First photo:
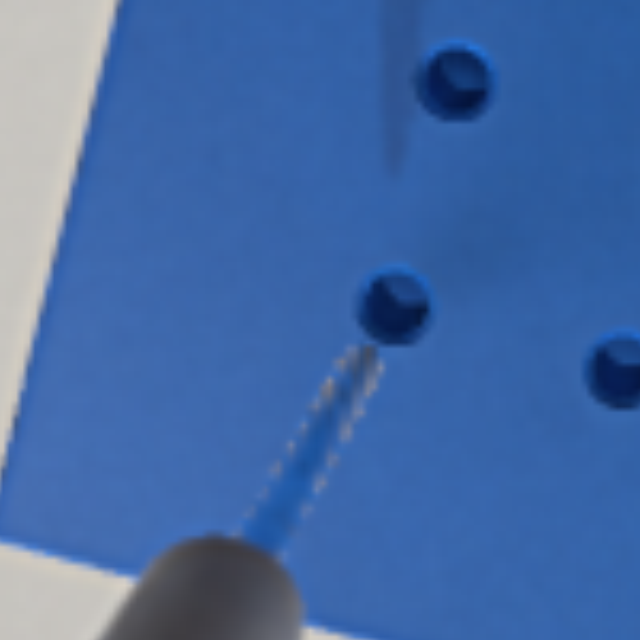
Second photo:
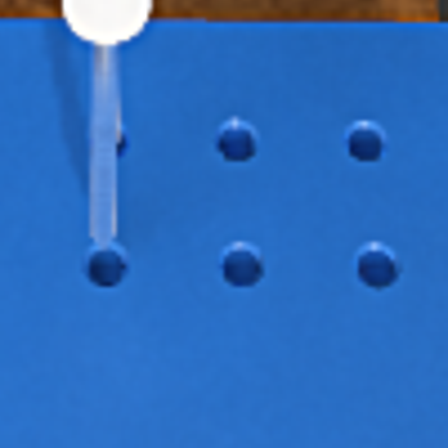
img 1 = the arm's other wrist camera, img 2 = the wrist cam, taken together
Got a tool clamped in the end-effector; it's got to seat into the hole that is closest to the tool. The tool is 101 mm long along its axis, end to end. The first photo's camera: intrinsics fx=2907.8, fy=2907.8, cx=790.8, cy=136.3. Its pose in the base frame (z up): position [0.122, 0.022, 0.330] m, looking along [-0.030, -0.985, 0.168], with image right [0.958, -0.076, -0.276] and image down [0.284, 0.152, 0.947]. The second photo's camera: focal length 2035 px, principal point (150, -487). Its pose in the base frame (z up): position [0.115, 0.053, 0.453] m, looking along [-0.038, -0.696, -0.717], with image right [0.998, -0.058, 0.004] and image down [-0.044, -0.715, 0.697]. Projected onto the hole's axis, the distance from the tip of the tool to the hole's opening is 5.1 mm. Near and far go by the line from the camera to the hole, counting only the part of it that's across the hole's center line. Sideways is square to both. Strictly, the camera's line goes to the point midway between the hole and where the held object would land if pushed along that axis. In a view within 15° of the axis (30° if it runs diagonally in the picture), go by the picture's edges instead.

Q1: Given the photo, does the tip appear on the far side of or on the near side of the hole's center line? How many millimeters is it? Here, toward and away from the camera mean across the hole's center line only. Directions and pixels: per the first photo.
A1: 1.1 mm to the far side
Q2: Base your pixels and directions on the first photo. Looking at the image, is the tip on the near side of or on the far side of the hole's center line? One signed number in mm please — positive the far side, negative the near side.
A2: +1.1
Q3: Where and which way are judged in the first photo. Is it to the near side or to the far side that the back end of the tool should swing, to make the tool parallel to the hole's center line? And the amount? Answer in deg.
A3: 0.2 degrees to the near side
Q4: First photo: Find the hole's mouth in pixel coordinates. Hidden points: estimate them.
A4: (395, 306)
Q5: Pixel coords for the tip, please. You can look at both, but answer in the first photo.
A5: (371, 348)
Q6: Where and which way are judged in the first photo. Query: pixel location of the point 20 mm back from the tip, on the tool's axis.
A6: (305, 465)
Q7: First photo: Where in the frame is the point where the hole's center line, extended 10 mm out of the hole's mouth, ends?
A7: (367, 354)
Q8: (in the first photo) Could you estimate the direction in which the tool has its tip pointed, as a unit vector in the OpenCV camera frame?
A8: [0.00, -0.18, 0.98]
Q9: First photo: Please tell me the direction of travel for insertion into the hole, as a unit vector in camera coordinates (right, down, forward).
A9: [0.00, -0.17, 0.98]
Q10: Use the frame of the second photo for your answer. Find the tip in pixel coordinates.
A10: (103, 249)
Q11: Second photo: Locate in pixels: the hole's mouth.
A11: (106, 263)
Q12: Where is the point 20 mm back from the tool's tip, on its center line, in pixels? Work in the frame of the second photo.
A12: (104, 134)
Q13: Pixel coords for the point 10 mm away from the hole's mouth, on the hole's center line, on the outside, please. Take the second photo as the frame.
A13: (106, 210)
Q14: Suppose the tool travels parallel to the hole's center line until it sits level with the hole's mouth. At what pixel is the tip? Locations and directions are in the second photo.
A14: (102, 275)
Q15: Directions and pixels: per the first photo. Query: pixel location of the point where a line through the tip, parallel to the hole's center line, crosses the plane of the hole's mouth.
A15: (385, 324)
